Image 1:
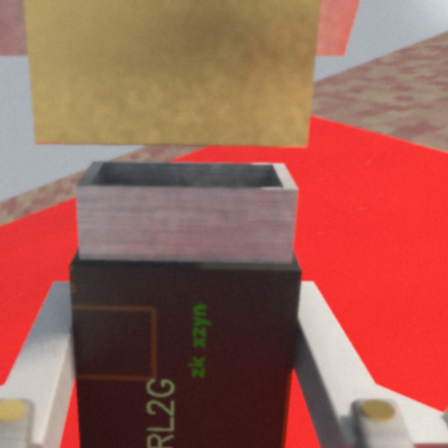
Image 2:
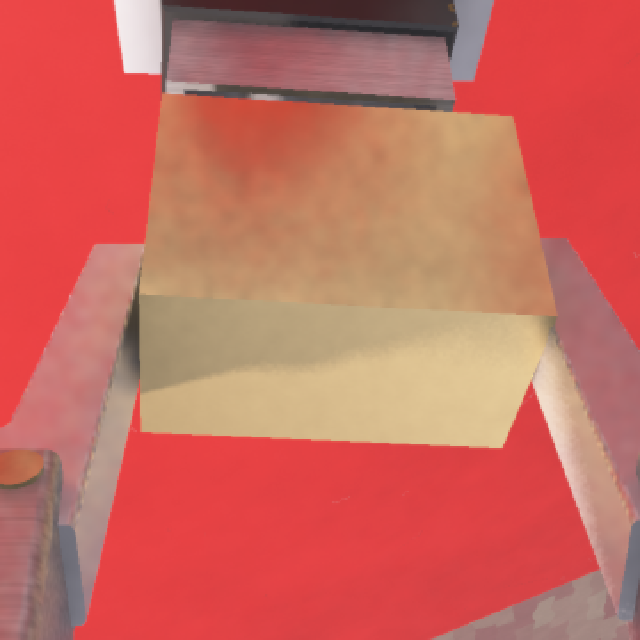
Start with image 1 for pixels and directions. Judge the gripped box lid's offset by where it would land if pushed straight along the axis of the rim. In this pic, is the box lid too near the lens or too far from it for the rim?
Too near

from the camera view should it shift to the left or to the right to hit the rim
to the right

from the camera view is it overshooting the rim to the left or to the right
to the left

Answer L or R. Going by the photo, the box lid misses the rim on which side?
L
